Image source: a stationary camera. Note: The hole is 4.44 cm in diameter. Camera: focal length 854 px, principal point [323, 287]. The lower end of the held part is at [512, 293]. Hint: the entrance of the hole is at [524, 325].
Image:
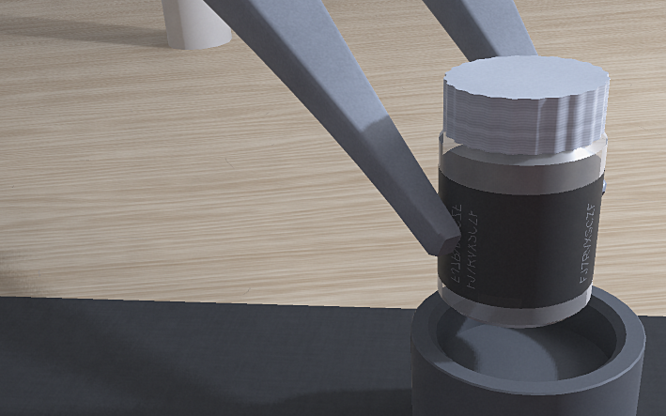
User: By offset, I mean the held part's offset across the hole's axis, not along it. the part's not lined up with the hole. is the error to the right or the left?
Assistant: to the left

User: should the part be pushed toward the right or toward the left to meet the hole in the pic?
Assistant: toward the right

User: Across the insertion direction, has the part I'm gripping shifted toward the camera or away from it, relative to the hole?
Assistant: It has shifted away from the camera.

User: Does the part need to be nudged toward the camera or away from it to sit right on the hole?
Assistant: Toward it

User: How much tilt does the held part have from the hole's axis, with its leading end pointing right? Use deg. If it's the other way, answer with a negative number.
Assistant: -1

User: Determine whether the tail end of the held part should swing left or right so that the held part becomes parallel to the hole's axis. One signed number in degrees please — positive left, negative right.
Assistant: 1
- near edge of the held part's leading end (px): [510, 327]
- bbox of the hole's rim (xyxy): [436, 282, 617, 376]
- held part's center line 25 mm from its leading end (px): [517, 201]
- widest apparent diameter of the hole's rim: 181 px
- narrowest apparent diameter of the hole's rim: 93 px
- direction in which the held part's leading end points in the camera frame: [0.06, 0.88, 0.48]
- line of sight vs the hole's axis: 58°
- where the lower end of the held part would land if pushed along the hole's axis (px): [511, 315]
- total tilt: 1°
